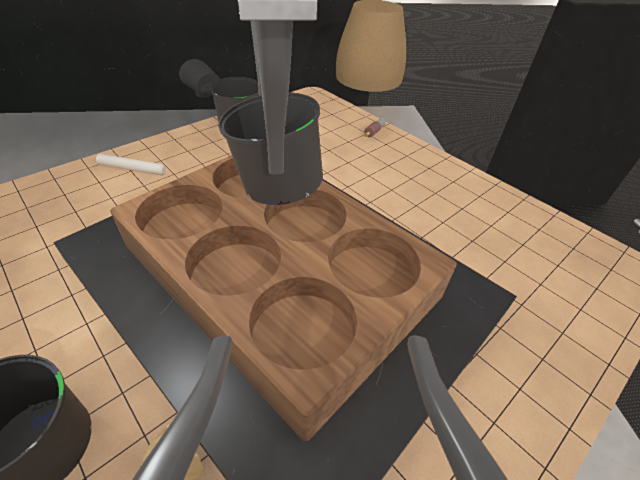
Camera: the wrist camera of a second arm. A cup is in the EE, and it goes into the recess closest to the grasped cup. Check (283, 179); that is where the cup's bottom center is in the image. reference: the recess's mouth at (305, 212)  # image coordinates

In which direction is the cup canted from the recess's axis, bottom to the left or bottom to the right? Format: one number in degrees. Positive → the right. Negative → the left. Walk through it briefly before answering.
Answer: Bottom at (283, 179)
10 mm back along its center line: (280, 165)
If it were straight, that would be at (283, 166)
The difference has a component of 2.7 px to the left
At about 1.71 px/mm, that's 2.7 / 1.71 = 1.6 mm
Its back end leans asin(1.6 / 10) = 9° that way, so its bottom points to the right
Final answer: 9
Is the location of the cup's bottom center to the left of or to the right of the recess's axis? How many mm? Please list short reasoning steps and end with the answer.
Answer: Bottom at (283, 179), recess at (305, 212)
Gap along the axis ≈ 28.2 mm
Pushed straight in, it lands at (284, 215)
Its miss has a component of 20.8 px to the left
Scale that way ≈ 1.51 px/mm
Offset = 20.8 / 1.51 = 13.8 mm
Final answer: 13.8 mm left
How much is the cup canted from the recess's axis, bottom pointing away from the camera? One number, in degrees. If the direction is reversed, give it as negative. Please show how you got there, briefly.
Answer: If it were straight, the cup would be seen about 54° from end-on
It's seen about 56° from end-on
Its back end leans 56 - 54 = 2° further from the camera, so its bottom points nearer to the camera
Final answer: -2
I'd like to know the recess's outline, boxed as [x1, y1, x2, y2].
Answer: [264, 188, 346, 241]
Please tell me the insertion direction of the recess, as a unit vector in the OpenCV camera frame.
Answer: [-0.04, 0.71, 0.70]
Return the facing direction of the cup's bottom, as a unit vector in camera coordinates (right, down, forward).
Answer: [0.12, 0.71, 0.69]
